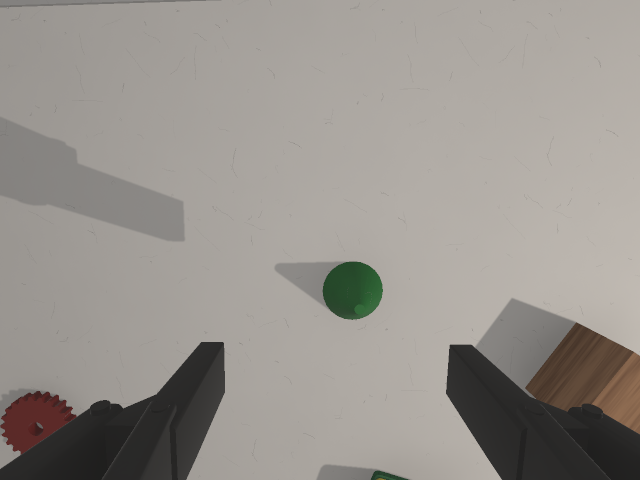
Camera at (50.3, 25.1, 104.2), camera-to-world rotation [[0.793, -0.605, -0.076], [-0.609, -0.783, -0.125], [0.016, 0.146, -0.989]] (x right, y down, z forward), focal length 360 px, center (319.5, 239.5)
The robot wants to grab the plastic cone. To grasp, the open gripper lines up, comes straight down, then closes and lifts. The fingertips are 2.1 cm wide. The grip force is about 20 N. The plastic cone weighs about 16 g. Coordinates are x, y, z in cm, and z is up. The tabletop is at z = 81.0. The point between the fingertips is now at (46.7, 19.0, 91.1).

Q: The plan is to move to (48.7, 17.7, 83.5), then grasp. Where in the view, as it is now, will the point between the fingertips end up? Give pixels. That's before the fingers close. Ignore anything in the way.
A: (368, 302)

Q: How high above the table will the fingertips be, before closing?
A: 2.5 cm

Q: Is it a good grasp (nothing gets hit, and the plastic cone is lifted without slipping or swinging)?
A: Yes

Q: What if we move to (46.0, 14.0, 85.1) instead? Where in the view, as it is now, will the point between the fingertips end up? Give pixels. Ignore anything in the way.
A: (373, 388)

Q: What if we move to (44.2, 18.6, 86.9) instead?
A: (297, 360)
